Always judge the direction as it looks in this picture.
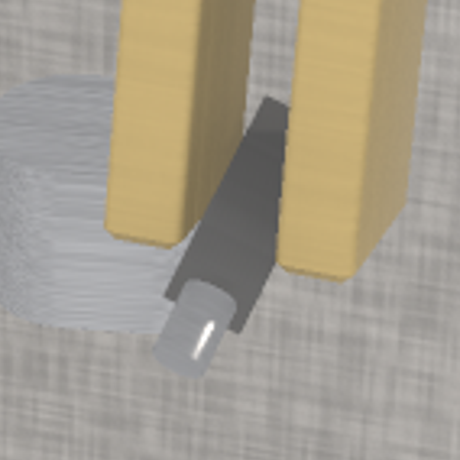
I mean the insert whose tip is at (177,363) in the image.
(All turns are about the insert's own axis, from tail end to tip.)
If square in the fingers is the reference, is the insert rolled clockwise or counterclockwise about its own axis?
clockwise

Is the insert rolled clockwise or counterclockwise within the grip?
clockwise
